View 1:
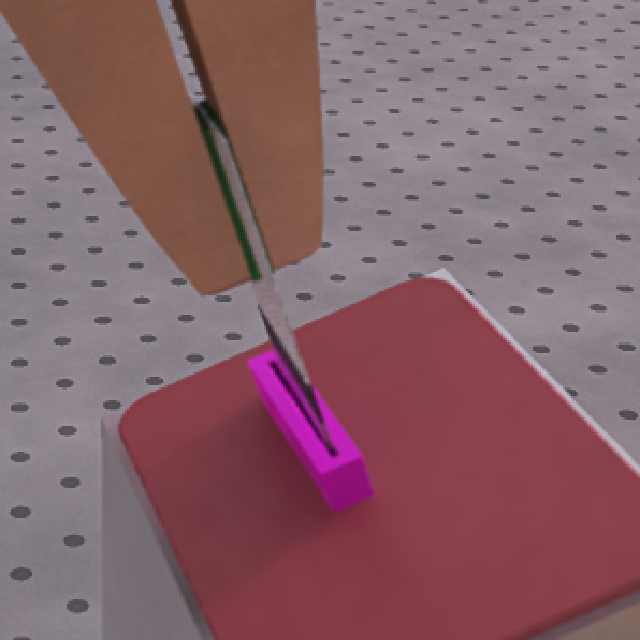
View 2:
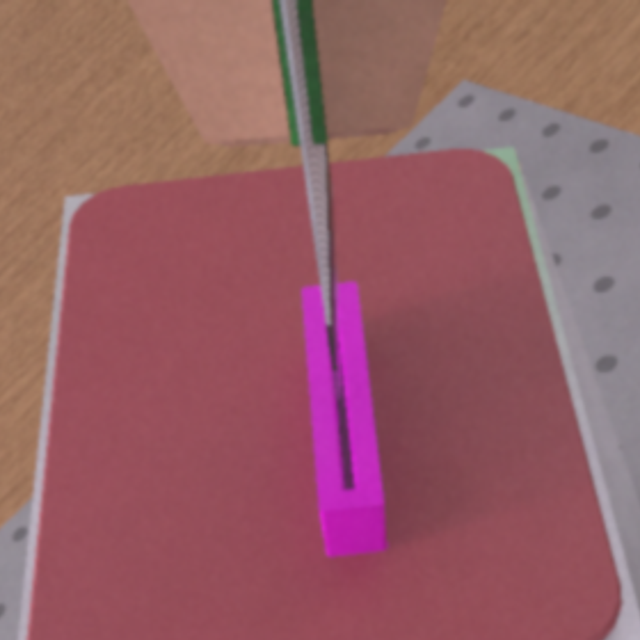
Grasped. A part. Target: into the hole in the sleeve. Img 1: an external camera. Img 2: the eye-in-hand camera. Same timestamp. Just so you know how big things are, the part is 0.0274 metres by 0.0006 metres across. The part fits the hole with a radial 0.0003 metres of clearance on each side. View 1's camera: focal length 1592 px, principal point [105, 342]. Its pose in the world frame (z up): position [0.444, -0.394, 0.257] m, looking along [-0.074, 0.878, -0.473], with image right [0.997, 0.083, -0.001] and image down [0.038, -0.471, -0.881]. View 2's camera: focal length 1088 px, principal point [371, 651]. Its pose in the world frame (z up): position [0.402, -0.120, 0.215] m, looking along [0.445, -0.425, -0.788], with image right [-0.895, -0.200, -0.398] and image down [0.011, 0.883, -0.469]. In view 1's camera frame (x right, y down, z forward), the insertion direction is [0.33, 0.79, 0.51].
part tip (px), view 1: [303, 401]
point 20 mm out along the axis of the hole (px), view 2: [319, 221]
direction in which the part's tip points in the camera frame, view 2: [0.07, 0.47, 0.88]
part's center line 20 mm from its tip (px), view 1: [261, 280]
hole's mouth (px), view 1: [301, 405]
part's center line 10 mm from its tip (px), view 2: [325, 219]
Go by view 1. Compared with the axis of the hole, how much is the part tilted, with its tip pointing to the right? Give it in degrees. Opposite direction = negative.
0
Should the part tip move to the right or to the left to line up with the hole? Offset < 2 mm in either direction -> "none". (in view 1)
none
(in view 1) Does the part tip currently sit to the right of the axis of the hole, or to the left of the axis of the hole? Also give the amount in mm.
0.5 mm right
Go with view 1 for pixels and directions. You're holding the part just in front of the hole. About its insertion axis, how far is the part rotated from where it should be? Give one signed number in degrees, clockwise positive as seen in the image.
+3°
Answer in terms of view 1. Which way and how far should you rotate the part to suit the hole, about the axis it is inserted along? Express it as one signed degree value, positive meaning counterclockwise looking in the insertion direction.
+3°
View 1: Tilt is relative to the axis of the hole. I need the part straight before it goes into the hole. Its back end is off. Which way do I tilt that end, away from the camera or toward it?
Toward the camera.
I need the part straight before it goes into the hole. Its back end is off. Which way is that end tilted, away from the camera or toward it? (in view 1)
Away from the camera.
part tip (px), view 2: [335, 297]
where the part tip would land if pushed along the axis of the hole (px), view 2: [340, 340]
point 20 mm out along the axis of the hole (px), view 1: [262, 295]
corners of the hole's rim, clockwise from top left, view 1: [267, 362], [274, 359], [338, 453], [331, 456]
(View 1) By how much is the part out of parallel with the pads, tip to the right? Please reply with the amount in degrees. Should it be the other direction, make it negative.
0
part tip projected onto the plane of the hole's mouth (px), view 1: [314, 432]
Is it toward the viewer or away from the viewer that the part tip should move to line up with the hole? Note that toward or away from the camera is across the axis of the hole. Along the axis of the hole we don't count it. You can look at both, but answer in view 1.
away
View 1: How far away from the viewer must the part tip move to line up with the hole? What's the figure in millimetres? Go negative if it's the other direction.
+7.2
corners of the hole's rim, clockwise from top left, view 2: [325, 300], [335, 299], [355, 486], [344, 487]
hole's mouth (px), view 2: [339, 387]
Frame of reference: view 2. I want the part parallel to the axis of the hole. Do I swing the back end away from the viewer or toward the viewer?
away
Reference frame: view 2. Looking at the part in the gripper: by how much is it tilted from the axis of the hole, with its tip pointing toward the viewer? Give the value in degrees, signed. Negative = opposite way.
-5
